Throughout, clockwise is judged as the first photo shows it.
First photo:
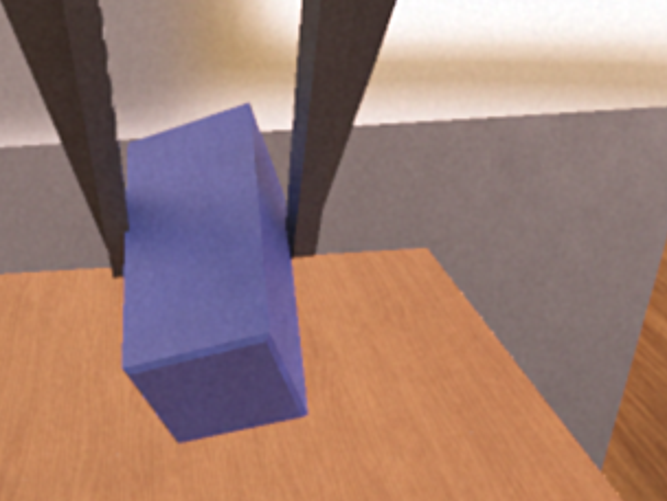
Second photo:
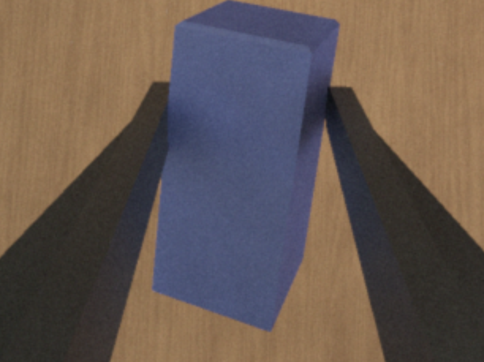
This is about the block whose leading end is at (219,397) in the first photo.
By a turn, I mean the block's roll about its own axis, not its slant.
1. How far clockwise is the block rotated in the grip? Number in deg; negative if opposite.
-18
